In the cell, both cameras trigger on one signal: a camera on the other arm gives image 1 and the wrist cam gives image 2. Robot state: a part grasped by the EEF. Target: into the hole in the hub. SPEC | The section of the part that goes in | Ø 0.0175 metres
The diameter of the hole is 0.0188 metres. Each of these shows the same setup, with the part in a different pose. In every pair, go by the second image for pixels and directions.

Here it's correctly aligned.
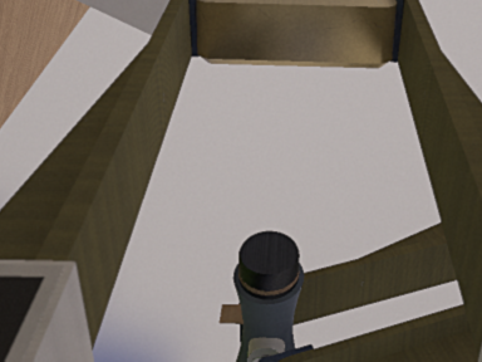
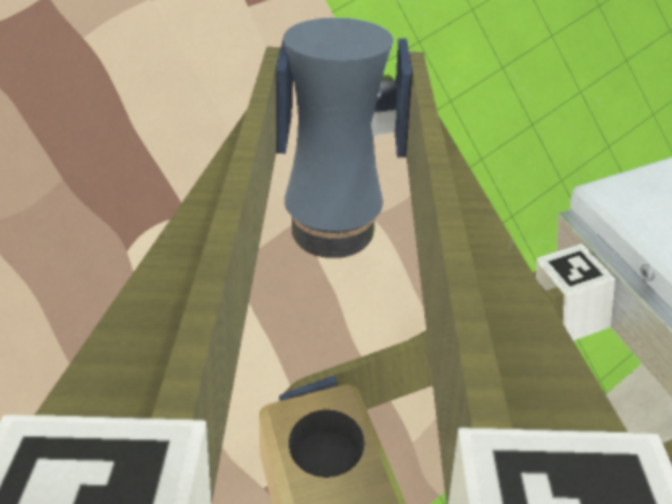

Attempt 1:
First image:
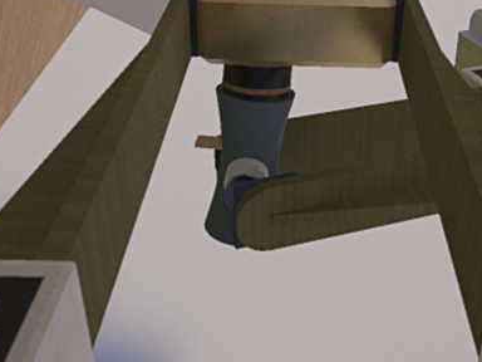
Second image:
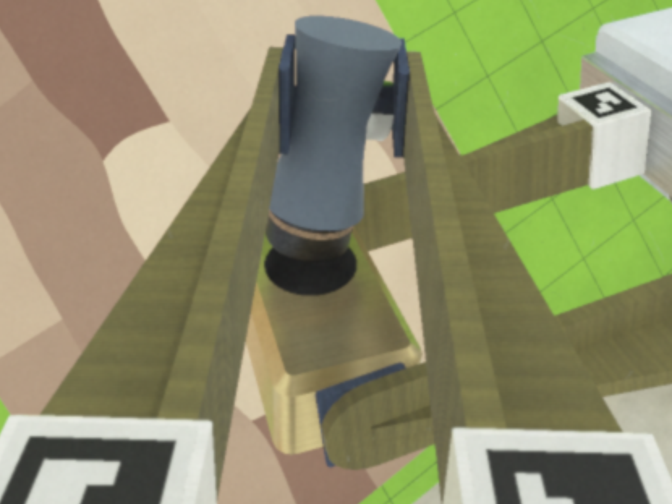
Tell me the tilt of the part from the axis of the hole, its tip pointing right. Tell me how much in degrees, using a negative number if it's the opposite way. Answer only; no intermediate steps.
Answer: -9
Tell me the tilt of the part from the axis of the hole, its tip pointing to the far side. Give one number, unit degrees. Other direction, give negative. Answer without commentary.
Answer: -7

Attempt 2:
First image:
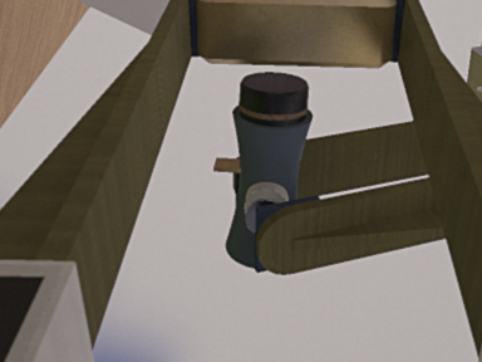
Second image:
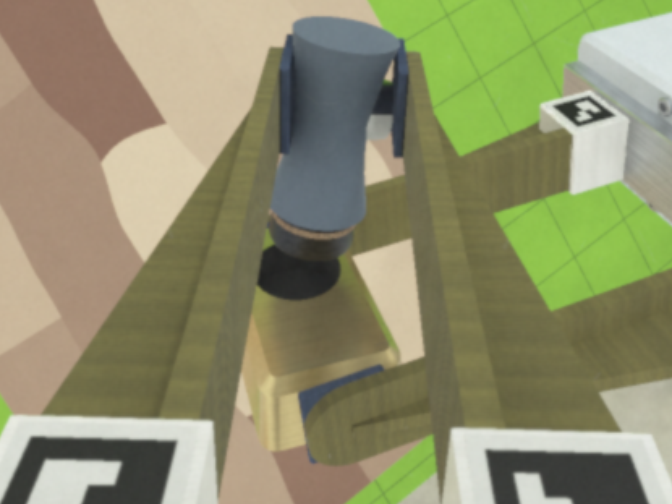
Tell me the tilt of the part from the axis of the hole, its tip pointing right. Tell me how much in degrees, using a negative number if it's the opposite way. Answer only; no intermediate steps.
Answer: -8
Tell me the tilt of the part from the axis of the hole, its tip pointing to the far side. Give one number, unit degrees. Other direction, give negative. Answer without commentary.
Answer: -5
